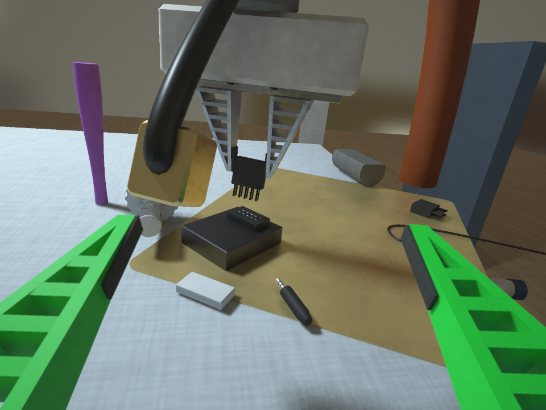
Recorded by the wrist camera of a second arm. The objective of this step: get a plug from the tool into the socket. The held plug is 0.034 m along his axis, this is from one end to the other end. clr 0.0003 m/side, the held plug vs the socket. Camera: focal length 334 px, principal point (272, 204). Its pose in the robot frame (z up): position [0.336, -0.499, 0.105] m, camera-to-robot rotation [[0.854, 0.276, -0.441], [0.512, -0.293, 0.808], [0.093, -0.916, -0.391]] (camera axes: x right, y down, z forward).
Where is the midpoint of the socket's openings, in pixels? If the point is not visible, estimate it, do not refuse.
(248, 215)
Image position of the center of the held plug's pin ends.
(245, 198)
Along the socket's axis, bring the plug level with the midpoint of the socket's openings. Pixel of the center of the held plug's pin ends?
(244, 216)
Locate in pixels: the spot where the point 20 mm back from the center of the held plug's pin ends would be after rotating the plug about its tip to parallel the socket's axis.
(246, 176)
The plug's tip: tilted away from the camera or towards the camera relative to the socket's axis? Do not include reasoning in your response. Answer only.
towards
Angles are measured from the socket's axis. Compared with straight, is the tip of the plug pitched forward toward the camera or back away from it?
The tip is pitched forward toward the camera.
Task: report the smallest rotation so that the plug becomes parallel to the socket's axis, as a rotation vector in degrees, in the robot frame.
[12, 1, 0]
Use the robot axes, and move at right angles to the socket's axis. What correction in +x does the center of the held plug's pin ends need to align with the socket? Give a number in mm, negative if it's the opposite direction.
1.2
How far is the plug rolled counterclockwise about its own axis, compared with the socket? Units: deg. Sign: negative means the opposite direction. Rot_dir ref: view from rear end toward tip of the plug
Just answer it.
26
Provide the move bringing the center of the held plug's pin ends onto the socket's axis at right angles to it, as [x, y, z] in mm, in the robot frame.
[1.2, 4.8, 0.0]
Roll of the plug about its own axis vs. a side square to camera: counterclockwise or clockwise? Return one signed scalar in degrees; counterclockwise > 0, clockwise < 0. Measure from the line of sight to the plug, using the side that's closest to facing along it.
-16
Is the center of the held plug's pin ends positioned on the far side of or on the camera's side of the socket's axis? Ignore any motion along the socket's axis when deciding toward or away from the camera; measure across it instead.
camera's side
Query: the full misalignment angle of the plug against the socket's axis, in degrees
12
